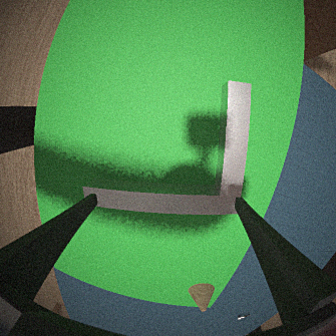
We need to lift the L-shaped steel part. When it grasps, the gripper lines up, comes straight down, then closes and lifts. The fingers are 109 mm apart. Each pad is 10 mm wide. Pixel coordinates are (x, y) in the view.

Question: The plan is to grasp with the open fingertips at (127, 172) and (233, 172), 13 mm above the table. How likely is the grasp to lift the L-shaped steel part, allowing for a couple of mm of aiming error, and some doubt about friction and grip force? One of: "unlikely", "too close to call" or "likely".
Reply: unlikely
